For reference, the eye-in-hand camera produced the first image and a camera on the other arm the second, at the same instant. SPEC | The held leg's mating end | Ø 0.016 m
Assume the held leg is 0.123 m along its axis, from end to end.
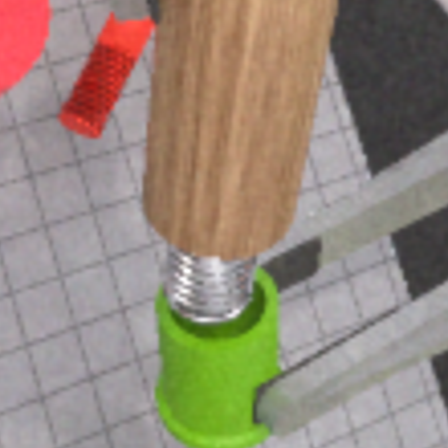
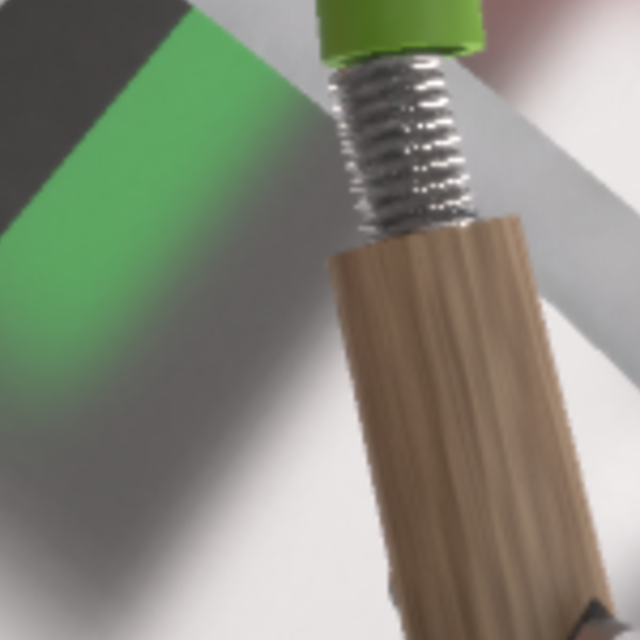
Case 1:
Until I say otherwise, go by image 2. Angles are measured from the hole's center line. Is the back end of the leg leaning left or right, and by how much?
Right, 6°
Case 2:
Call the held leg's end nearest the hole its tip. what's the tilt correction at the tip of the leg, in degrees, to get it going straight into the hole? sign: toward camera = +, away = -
+4°
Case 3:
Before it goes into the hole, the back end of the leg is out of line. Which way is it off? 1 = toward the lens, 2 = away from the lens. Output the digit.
1
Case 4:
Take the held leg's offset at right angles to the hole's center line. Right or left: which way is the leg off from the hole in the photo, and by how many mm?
Left, 2.6 mm
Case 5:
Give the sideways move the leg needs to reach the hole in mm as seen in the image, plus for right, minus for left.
+2.6 mm
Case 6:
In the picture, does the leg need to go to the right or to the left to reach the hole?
It needs to go to the right.
